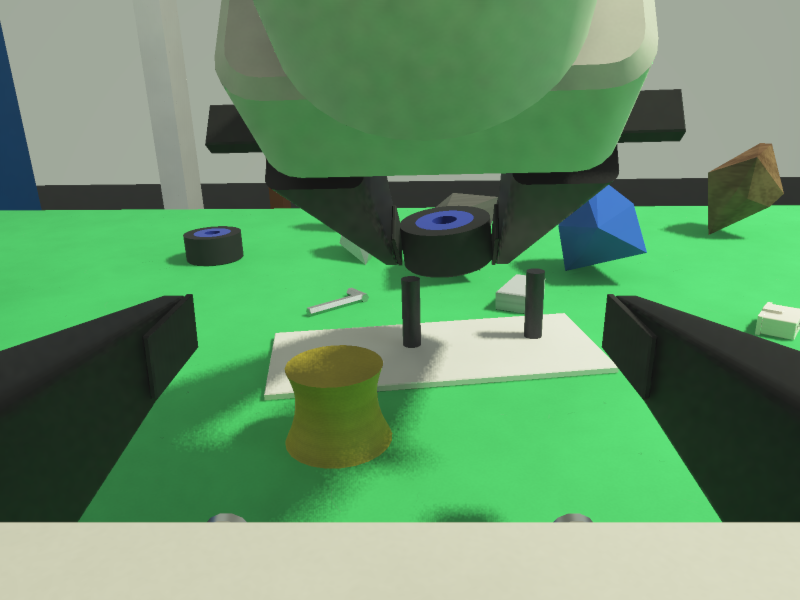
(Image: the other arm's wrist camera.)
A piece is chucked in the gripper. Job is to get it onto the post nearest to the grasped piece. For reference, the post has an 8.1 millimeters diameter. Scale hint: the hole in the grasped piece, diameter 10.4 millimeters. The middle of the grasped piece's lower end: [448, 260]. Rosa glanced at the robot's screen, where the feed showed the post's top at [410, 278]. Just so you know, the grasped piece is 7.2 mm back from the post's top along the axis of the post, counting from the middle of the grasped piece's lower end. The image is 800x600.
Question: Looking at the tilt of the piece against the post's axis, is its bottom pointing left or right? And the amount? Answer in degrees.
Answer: Right, 5°
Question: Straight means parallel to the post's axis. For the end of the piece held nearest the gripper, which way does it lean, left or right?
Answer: left
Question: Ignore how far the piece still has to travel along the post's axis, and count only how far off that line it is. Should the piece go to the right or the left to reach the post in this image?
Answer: The left
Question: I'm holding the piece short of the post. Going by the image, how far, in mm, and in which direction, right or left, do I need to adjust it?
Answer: 16.4 mm, left
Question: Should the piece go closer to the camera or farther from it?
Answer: Closer
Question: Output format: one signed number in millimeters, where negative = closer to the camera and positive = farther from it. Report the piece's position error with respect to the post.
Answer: 2.7
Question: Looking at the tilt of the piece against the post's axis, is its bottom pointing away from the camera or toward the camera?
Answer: Away
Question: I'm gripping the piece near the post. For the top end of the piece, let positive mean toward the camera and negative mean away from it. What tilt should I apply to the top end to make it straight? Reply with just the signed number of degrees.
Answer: -5
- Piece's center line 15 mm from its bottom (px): [445, 227]
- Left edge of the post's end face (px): [401, 279]
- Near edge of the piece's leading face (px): [450, 277]
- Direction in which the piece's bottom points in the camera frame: [0.12, 0.90, 0.42]
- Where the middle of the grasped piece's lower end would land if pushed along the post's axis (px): [448, 276]
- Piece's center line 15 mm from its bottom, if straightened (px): [448, 226]
